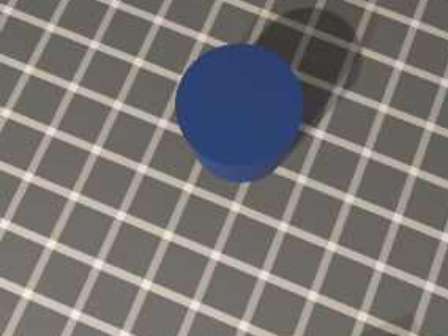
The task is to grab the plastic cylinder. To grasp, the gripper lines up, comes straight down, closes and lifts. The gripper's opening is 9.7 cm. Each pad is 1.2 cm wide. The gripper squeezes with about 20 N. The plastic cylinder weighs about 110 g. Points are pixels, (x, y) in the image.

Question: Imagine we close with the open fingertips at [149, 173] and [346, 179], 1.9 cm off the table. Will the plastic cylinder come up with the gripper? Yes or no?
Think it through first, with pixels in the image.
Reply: Way in: clear.
The fingers overlap it by 2.7 cm from their tips.
They meet a corner or a slope.
That's too steep for friction to hold.
Answer: No
